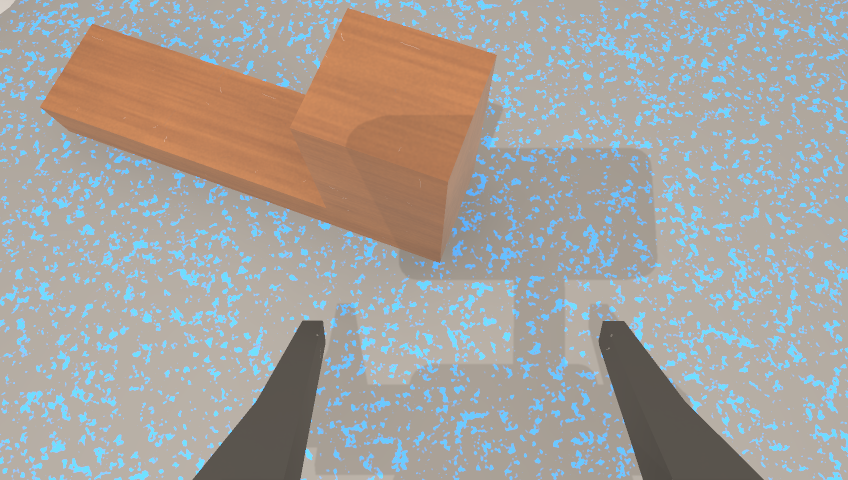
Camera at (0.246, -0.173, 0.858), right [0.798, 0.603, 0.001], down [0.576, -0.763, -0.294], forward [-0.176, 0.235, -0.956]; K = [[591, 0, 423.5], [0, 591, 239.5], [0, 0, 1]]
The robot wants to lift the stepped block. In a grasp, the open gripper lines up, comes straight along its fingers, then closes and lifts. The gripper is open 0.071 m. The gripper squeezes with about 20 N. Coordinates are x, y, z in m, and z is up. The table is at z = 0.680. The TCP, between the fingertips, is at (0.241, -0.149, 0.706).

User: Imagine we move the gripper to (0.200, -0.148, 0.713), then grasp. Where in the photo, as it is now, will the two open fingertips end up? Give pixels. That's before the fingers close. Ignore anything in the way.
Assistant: (202, 227) and (477, 228)

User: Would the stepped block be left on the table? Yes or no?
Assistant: Yes
